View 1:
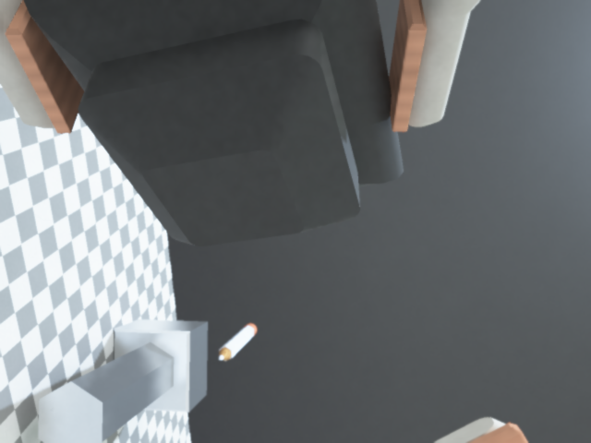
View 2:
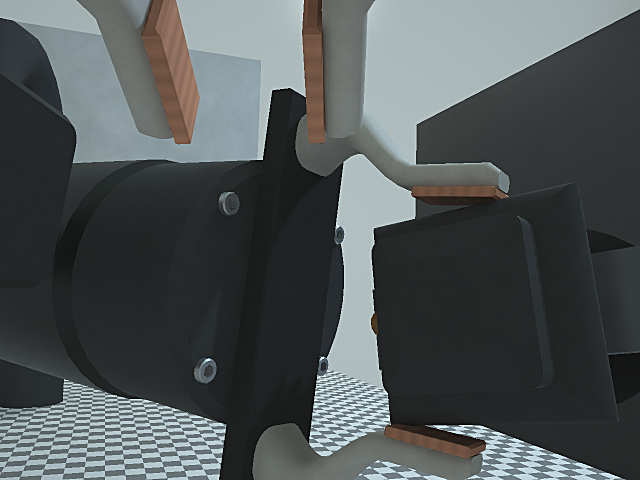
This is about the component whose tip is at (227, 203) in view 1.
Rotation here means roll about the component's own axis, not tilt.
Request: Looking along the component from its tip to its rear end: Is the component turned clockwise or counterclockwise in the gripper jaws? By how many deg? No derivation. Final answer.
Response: 13.4° counterclockwise
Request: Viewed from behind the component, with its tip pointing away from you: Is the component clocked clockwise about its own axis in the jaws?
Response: yes
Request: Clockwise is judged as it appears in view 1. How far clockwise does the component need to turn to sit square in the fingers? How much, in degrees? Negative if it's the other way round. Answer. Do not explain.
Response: 13.4
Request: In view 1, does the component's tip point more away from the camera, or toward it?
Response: toward
